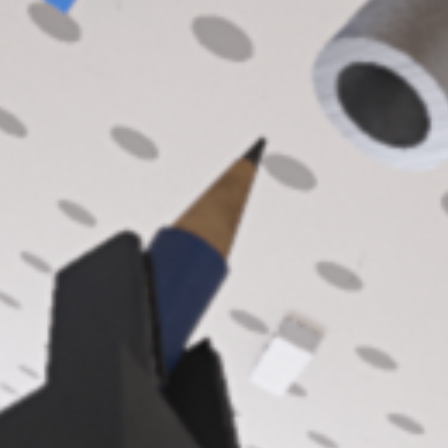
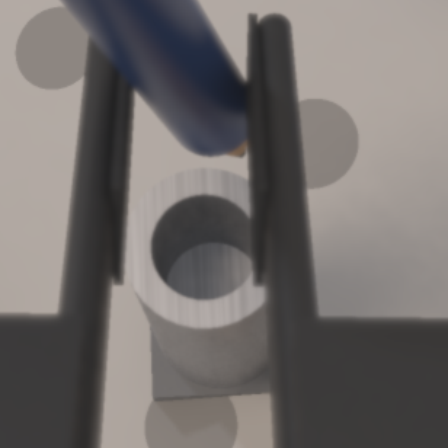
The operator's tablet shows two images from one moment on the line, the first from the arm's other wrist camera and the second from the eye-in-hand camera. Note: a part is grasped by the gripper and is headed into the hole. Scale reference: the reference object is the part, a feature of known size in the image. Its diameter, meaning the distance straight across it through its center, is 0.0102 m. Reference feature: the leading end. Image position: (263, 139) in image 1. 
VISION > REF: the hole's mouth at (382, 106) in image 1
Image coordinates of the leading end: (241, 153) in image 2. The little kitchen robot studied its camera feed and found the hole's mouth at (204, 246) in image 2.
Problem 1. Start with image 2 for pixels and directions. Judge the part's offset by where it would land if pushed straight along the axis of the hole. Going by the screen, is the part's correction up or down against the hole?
The correction is down on the screen.
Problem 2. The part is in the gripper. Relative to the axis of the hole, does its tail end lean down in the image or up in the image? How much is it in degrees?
down, 1 degree
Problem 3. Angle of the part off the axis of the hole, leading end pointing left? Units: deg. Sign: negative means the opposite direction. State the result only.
-8
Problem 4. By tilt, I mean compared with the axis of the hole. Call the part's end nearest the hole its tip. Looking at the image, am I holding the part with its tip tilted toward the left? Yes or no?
No
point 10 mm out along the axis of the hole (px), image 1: (342, 153)
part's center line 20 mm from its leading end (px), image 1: (188, 260)
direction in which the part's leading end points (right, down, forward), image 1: [0.50, -0.82, 0.27]
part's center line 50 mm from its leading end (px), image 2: (152, 27)
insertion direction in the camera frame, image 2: [0.07, 0.32, 0.95]
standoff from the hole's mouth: 12.2 mm
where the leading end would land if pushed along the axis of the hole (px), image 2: (243, 179)
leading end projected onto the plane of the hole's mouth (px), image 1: (313, 83)
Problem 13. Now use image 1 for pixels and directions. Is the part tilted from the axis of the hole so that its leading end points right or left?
left
